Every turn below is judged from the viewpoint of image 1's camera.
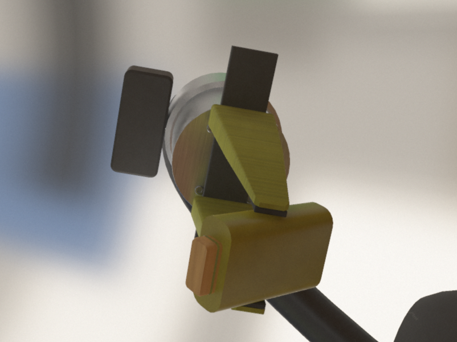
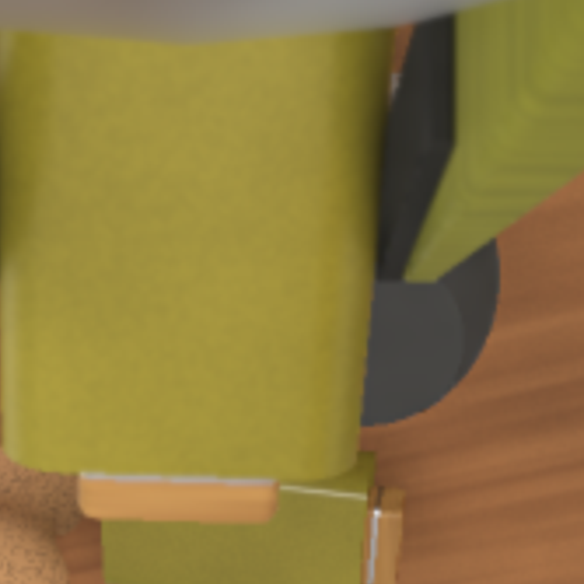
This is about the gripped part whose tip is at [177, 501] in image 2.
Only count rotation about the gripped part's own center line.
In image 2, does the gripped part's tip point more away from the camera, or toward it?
away
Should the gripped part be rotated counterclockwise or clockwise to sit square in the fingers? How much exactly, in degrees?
0°
